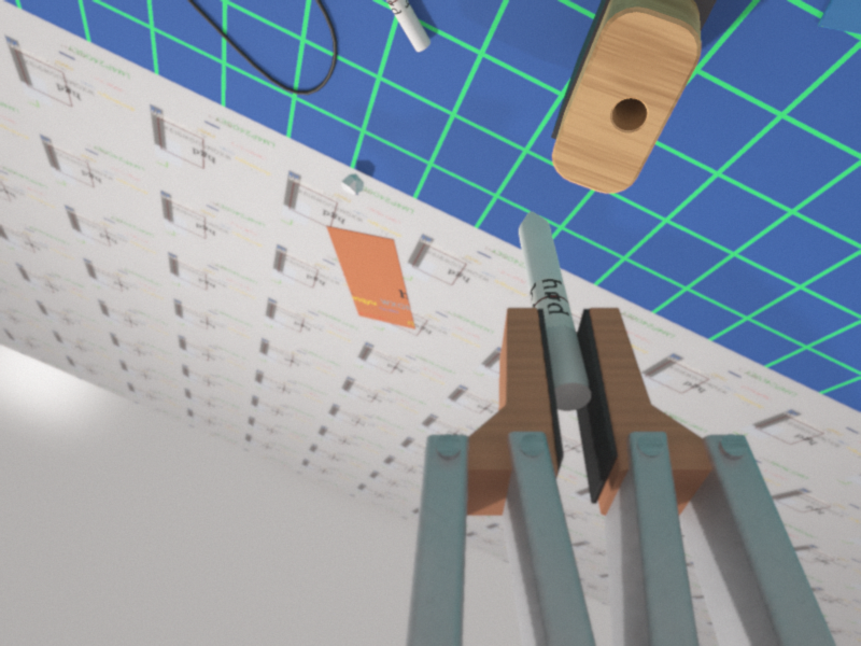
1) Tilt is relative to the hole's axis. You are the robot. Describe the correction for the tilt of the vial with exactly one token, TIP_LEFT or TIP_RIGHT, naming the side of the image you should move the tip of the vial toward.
TIP_RIGHT

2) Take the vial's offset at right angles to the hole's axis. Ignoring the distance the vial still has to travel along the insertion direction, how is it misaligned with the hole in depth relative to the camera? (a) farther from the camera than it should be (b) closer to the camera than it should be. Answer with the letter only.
a

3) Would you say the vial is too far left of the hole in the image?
Yes

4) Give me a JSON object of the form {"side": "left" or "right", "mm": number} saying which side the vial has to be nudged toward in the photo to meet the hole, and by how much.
{"side": "right", "mm": 23}

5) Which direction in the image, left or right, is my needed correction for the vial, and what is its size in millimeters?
Right, 23 mm
